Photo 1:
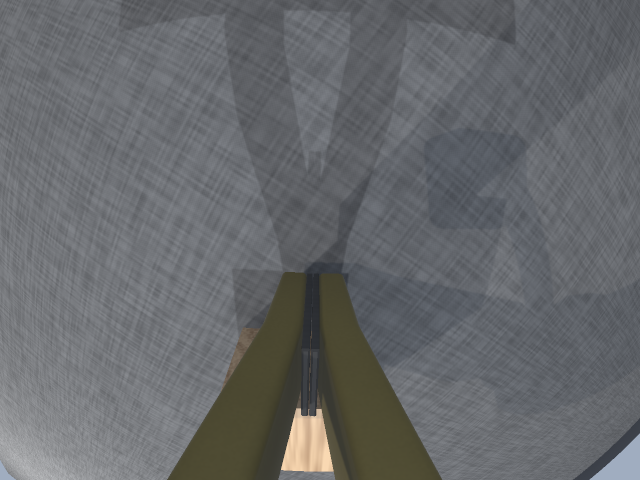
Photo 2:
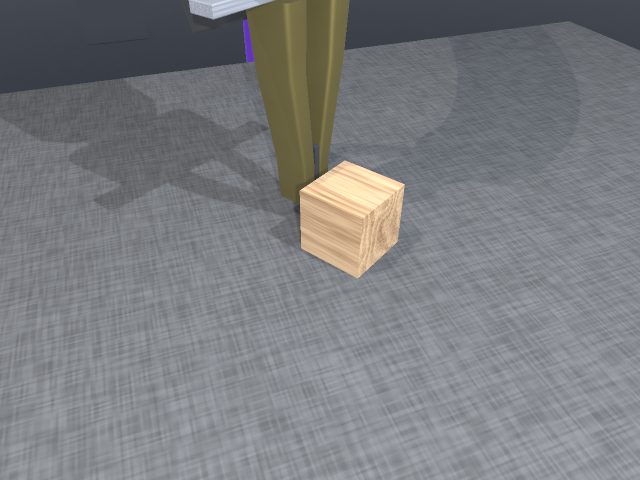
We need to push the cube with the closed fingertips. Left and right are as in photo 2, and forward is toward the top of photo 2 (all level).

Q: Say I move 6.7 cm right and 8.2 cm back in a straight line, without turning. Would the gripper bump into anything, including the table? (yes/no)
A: yes
